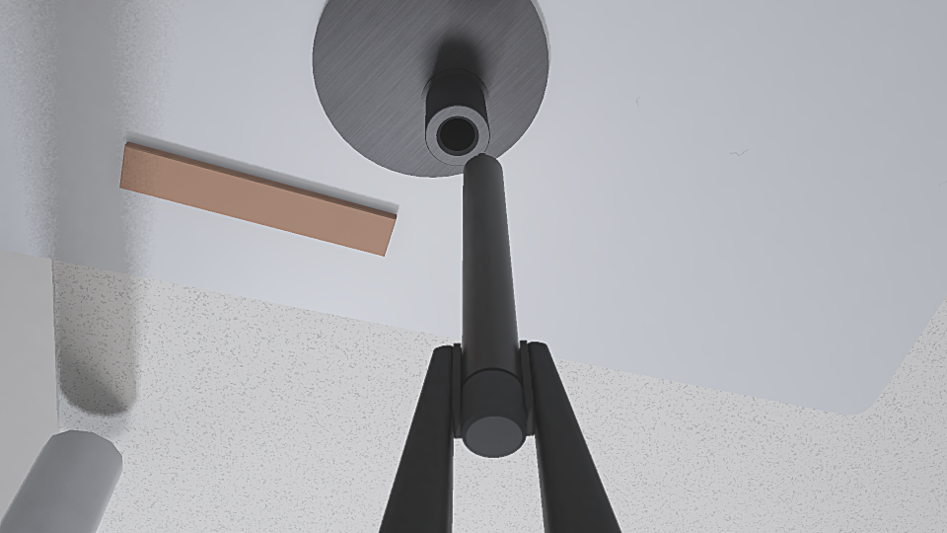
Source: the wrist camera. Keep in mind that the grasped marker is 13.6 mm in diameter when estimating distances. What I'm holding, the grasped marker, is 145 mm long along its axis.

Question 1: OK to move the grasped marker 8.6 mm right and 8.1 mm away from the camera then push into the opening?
Not yet. That move goes the wrong way. Shift the grasped marker 8.6 mm left and 8.1 mm away from the camera. Then guide it straight in.
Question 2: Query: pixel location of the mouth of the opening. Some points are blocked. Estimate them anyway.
(457, 136)
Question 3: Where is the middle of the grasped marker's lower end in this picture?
(482, 153)
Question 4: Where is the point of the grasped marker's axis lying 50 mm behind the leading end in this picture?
(484, 219)
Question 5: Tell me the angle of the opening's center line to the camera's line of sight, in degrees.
22 degrees
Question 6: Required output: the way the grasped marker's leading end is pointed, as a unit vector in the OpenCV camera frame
[-0.01, -0.52, 0.85]
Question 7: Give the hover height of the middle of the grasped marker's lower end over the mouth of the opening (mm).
37.7 mm
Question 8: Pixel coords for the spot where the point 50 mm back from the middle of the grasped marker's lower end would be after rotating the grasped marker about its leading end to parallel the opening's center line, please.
(490, 219)
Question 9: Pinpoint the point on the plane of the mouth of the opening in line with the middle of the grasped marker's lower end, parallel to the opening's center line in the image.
(477, 115)
